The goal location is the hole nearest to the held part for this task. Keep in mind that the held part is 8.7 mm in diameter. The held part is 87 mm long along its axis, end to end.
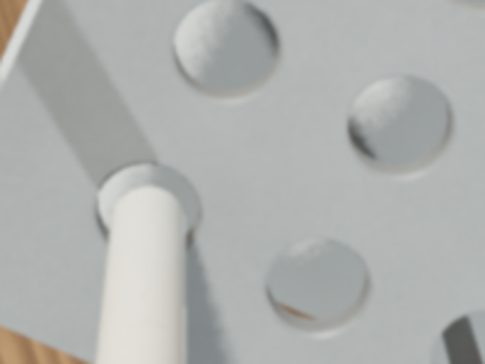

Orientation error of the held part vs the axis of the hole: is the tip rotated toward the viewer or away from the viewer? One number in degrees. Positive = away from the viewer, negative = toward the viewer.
0.0
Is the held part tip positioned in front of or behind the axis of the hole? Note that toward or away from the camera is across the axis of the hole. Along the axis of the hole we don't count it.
In front
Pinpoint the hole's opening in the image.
(146, 214)
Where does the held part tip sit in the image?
(148, 217)
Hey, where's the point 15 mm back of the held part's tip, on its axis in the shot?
(145, 281)
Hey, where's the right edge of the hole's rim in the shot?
(197, 222)
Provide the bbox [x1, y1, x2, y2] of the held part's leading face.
[116, 187, 180, 247]
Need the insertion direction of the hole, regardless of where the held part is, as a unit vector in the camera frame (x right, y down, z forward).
[-0.01, -0.18, 0.98]
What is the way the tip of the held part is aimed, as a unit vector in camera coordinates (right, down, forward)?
[-0.06, -0.19, 0.98]
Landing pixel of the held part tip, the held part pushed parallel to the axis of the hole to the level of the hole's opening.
(149, 209)
